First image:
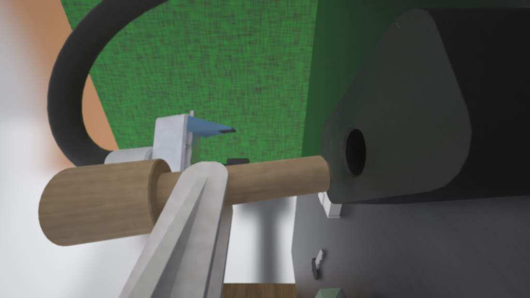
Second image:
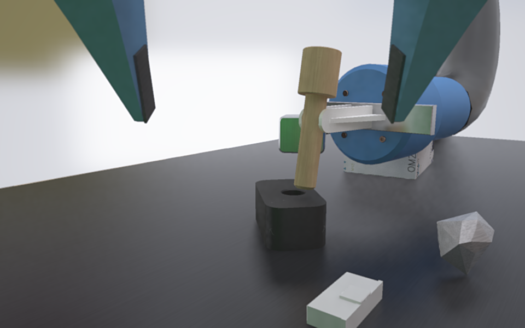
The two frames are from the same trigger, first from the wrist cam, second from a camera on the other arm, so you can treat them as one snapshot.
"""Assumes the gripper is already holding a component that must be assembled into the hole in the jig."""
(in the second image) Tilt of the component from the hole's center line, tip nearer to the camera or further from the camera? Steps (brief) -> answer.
If it were straight, the component would be seen about 75° from end-on
It's seen about 83° from end-on
Its rear end leans 83 - 75 = 8° further from the camera, so its tip points nearer to the camera
Answer: nearer
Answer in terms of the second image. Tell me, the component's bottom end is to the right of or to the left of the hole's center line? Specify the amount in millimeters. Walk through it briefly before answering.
Tip at (304, 188), hole at (293, 192)
Gap along the axis ≈ 5.8 mm
Pushed straight in, it lands at (304, 197)
Its miss has a component of 11.1 px to the right
Scale that way ≈ 1.47 px/mm
Offset = 11.1 / 1.47 = 7.6 mm
Answer: right, 7.6 mm
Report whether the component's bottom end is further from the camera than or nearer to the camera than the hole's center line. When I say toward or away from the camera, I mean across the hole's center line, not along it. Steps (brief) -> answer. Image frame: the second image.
The second image: tip at (304, 188), hole at (293, 192)
The first image: tip at (325, 172), hole at (352, 152)
Let g be the gap along the axis, d the offset away from the second image's camera, and s the offset to the right in the second image
s ≈ 7.5 mm
In the second image it looks 2.4 mm out along the axis: 0.96 g + 0.26 d = 2.4
In the first image it looks 10.1 mm out along the axis: 0.91 g - 0.41 d - 0.03 s = 10.1
Solving: g = 5.8 mm, d = -12.3 mm
Answer: nearer
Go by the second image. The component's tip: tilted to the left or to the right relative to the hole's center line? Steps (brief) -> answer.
Tip at (304, 188)
50 mm back along its center line: (314, 113)
If it were straight, that would be at (305, 113)
The difference has a component of 9.0 px to the right
At about 1.55 px/mm, that's 9.0 / 1.55 = 5.8 mm
Its rear end leans asin(5.8 / 50) = 7° that way, so its tip points to the left
Answer: left
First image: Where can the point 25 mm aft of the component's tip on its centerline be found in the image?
(265, 180)
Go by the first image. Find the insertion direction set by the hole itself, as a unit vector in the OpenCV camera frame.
[1.00, 0.00, 0.00]
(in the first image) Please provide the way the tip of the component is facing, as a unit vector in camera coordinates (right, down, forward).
[0.98, -0.10, 0.15]
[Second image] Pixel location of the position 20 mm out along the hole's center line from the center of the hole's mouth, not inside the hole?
(293, 163)
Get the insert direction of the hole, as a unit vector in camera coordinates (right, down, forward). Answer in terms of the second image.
[0.01, 0.98, 0.20]
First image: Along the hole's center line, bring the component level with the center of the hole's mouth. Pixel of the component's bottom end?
(340, 172)
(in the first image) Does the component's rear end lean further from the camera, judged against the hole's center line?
no
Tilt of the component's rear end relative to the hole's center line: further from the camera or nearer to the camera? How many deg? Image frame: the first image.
nearer, 8°
